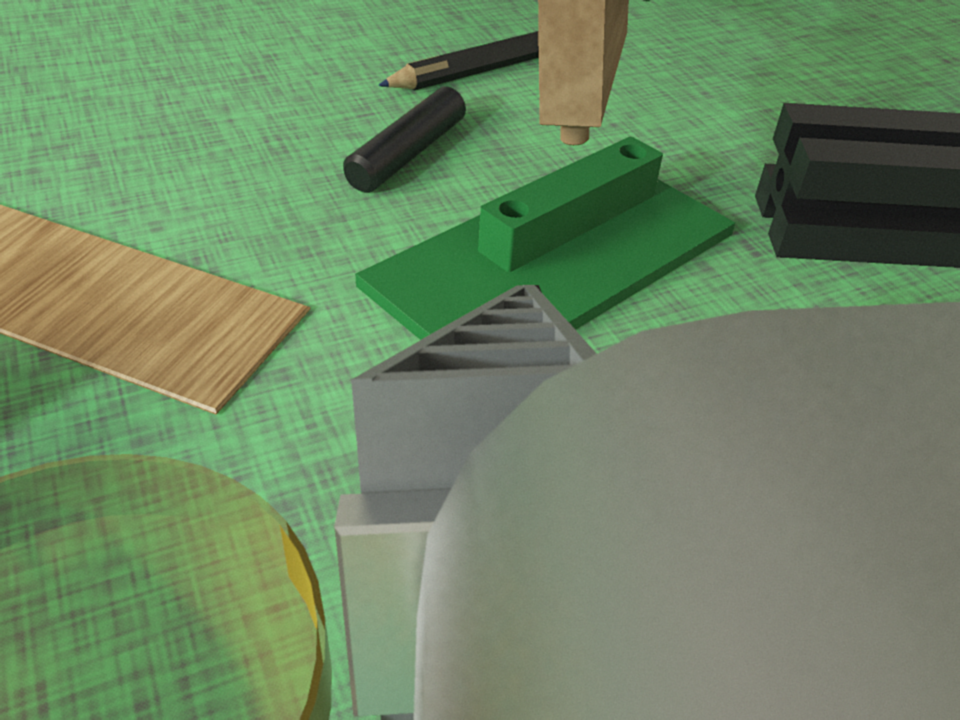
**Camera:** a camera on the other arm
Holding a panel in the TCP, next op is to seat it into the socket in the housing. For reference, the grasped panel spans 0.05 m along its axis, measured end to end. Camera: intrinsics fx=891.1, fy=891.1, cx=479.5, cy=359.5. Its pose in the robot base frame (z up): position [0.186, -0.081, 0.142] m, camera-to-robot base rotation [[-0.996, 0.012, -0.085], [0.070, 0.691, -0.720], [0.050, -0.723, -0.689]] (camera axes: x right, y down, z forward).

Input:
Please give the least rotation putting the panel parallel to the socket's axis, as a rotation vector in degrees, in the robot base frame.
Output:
[-6, -5, 0]

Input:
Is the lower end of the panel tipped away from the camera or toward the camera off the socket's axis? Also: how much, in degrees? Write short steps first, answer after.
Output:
If it were straight, the panel would be seen about 63° from end-on
It's seen about 68° from end-on
Its tail end leans 68 - 63 = 5° away from the camera, so its lower end points toward the camera
Final answer: toward, 5 degrees

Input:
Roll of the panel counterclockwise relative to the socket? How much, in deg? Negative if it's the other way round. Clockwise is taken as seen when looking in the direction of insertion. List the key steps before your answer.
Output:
Across its lower end, its midline runs from [574, 101] to [600, 102]
Matched to the socket, that would run from [577, 99] to [597, 105]
So it's rolled about 35° counterclockwise
Final answer: 35

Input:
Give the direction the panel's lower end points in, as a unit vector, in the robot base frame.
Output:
[-0.09, 0.11, -0.99]

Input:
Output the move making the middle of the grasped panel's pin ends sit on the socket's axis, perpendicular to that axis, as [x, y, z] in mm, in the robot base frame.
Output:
[-0.1, -0.2, 0.0]

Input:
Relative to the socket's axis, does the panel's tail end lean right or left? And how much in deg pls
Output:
left, 7 degrees
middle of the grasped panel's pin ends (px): [587, 102]
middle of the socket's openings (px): [576, 178]
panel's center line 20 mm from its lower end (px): [589, 18]
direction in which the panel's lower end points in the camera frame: [0.05, 0.79, 0.61]
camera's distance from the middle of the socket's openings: 23.8 cm
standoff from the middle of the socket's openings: 21.7 mm
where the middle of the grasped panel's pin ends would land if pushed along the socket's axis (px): [576, 179]
